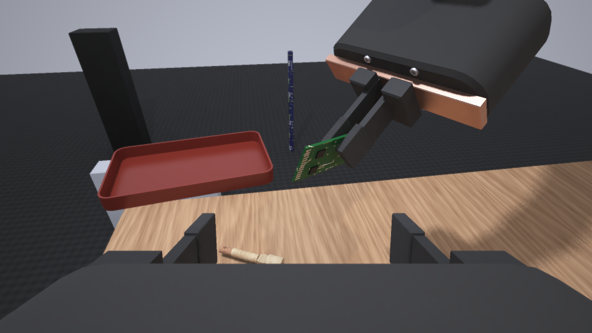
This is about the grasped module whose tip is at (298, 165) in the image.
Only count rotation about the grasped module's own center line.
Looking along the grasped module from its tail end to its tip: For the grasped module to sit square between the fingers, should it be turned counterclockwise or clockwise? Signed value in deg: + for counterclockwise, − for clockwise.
-19
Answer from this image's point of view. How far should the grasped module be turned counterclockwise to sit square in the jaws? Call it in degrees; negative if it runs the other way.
+19
